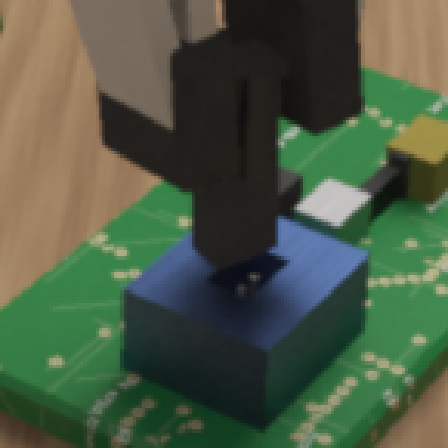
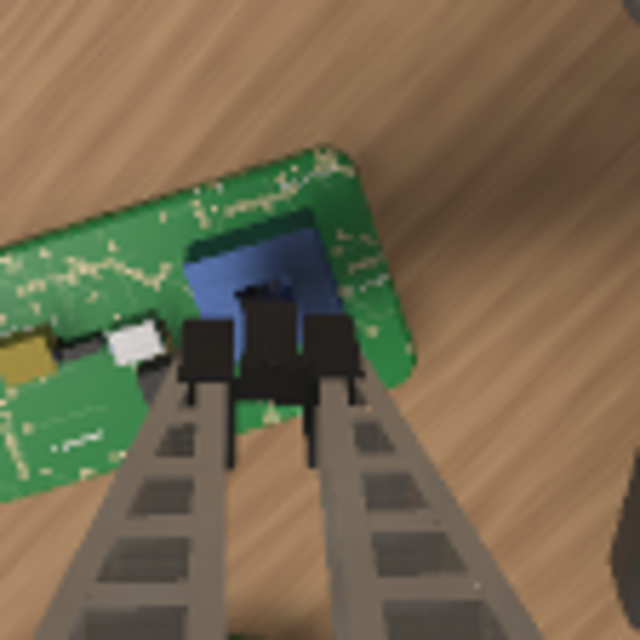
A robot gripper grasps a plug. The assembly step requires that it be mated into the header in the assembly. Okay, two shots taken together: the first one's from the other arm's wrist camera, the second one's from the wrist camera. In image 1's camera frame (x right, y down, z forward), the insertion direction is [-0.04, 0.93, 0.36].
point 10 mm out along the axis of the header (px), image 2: (264, 325)
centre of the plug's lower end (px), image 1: (234, 249)
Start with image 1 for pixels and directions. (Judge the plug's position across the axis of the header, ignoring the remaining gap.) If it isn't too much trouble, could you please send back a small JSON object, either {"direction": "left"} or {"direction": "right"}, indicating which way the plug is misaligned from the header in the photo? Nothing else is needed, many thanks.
{"direction": "left"}
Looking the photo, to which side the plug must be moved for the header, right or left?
Right
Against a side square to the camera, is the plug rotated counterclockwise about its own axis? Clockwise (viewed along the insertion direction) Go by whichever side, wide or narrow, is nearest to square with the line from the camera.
yes
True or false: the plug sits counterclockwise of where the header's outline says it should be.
False.
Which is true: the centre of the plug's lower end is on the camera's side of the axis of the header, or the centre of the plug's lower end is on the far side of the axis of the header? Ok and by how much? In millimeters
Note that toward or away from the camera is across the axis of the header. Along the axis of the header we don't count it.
far side, 1.0 mm
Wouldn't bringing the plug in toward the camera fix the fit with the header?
Yes
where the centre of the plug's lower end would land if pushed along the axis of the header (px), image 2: (268, 309)
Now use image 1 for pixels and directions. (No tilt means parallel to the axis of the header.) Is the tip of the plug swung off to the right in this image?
Yes.
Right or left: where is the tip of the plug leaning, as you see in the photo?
right
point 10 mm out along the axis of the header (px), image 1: (252, 191)
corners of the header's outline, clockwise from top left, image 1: (204, 280), (247, 243), (291, 260), (248, 299)
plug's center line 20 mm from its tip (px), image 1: (236, 88)
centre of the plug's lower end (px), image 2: (268, 314)
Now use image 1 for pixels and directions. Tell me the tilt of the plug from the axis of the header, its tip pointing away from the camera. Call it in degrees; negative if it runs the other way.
0
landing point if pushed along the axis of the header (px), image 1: (234, 264)
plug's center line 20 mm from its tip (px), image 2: (269, 375)
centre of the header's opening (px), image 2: (265, 298)
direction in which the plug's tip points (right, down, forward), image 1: [-0.01, 0.94, 0.35]
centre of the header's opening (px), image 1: (248, 270)
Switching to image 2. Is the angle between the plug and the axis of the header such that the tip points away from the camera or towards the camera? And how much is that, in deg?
towards, 2°
